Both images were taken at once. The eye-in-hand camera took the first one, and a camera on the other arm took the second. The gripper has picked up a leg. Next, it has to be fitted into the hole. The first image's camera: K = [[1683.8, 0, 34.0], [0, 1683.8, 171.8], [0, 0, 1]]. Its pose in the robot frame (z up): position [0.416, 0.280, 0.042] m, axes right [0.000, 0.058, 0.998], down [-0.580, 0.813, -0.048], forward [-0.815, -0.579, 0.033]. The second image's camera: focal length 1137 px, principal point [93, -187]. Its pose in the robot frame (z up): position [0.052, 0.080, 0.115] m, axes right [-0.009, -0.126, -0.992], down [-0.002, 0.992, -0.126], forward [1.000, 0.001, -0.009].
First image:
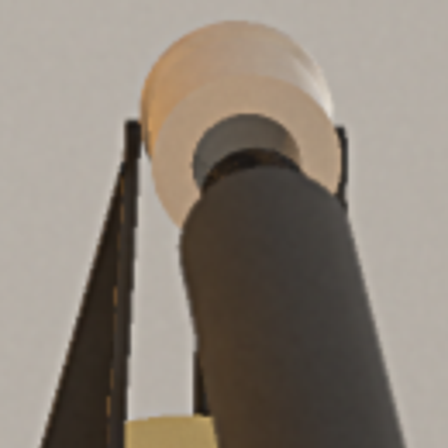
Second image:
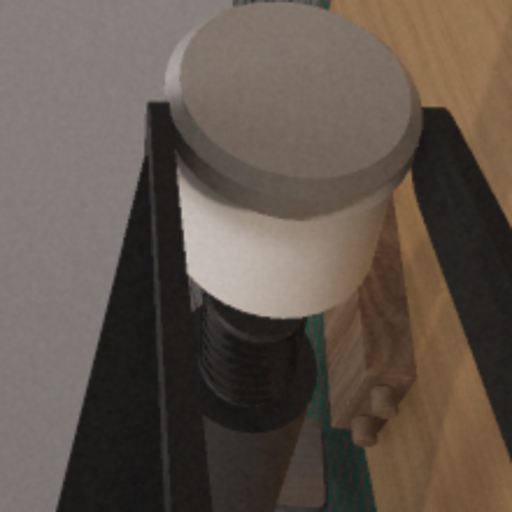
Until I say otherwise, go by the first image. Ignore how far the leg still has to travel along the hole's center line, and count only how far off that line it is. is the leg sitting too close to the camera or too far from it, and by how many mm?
too close to the camera, 2 mm
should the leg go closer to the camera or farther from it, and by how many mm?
farther from the camera, 2 mm
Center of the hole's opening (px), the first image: [246, 165]
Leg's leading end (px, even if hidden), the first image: [254, 197]
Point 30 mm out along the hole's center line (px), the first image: [263, 238]
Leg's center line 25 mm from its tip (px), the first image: [269, 266]
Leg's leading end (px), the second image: [257, 290]
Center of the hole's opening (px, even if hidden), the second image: [269, 220]
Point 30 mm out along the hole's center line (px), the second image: [247, 341]
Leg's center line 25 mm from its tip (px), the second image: [241, 379]
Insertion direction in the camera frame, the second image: [0.02, -0.82, -0.57]
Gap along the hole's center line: 20 mm
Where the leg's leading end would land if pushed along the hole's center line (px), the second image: [272, 207]
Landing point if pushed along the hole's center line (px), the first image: [243, 152]
